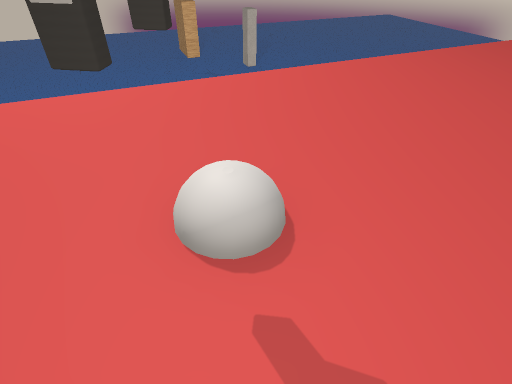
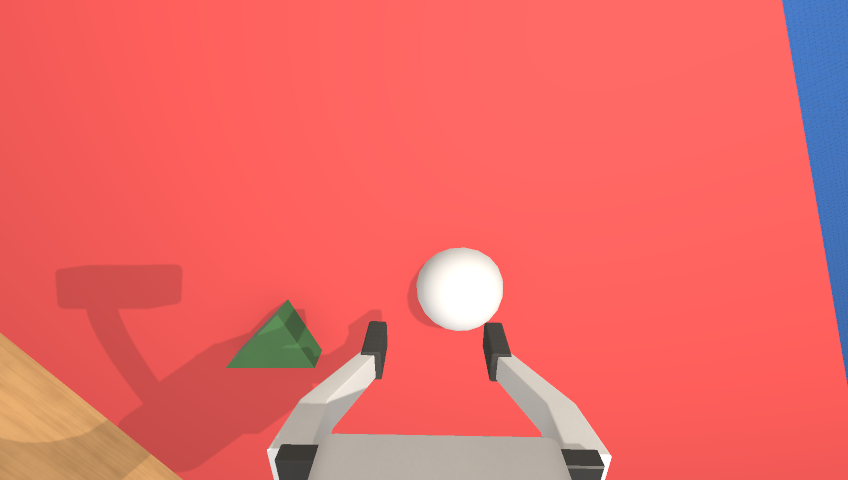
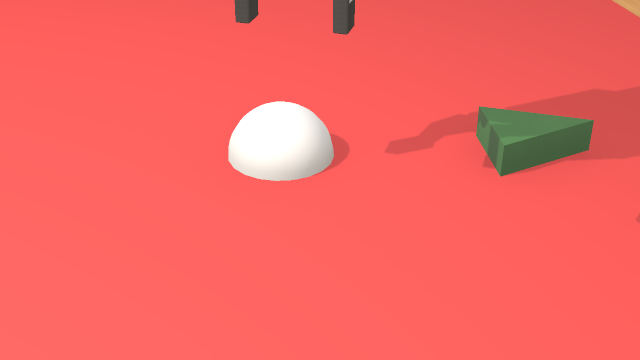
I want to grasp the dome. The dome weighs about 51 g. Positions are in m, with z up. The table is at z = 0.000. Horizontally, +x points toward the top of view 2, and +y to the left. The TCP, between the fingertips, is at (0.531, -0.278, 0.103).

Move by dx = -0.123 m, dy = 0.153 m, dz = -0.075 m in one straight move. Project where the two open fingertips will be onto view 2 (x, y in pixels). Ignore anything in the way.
(220, 395) and (277, 396)

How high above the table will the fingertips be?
0.028 m

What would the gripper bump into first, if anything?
Nothing

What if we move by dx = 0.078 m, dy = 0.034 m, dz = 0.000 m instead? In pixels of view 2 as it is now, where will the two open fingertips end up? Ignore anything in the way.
(298, 178) and (413, 178)

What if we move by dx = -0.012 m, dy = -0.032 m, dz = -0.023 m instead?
(449, 326) and (533, 327)
